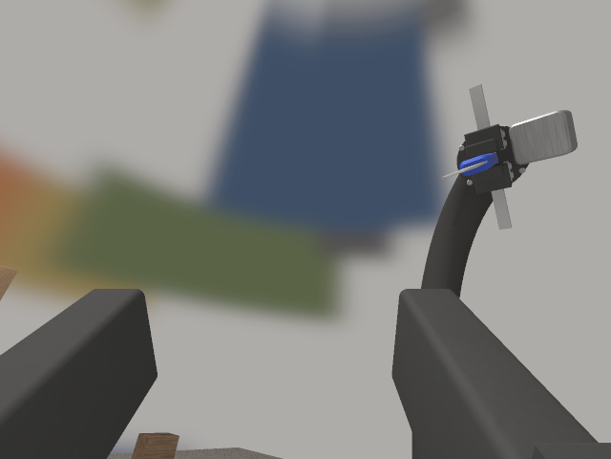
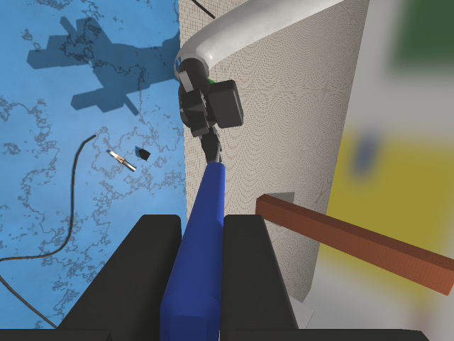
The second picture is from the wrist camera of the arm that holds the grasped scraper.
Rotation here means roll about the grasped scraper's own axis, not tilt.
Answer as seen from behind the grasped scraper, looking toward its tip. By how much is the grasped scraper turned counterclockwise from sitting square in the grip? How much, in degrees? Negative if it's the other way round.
-5
